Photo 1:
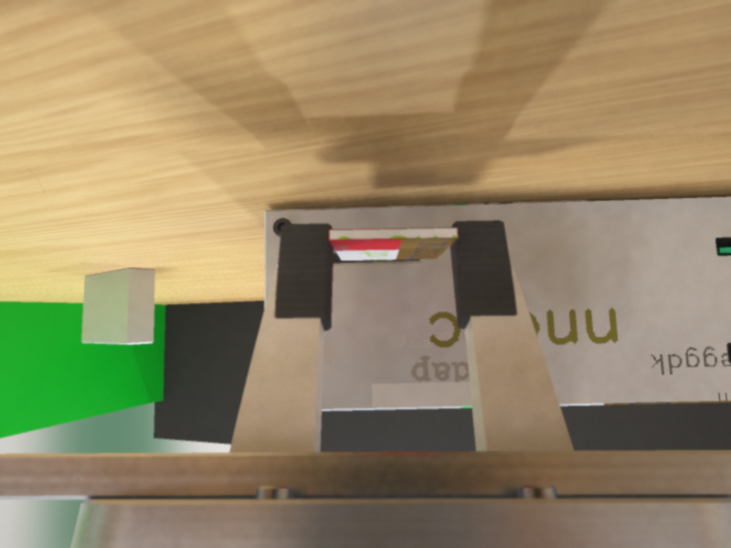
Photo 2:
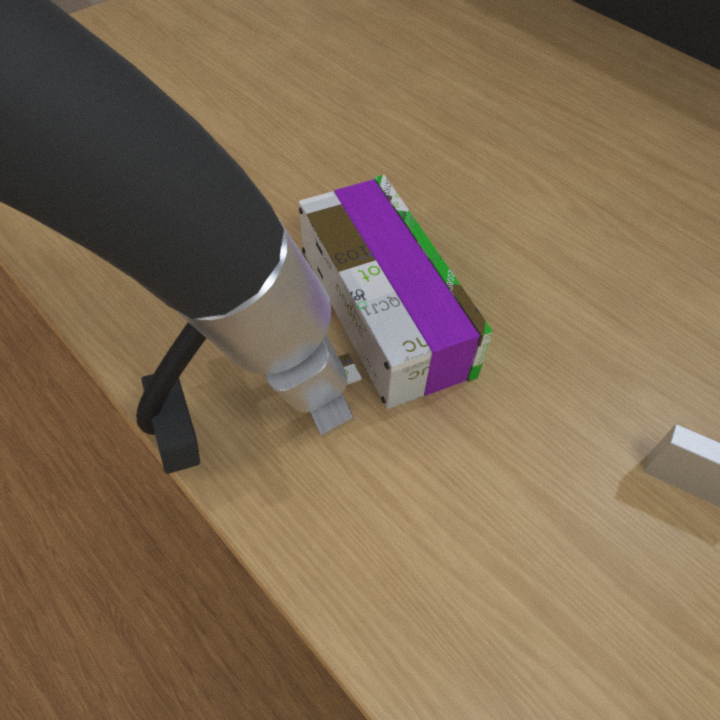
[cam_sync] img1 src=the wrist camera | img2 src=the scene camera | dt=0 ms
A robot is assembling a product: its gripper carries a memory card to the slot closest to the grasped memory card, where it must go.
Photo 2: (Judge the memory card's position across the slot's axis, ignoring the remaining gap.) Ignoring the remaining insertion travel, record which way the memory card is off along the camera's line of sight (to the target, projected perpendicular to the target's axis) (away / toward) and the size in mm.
Away, 0.8 mm

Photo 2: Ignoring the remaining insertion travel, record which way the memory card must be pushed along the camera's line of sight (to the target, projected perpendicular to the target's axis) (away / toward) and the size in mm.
Toward, 0.8 mm

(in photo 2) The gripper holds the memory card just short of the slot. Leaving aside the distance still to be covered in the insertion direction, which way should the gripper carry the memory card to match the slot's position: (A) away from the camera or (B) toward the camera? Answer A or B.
B

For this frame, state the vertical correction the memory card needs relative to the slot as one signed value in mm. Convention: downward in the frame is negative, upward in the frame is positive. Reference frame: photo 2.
-3.6 mm
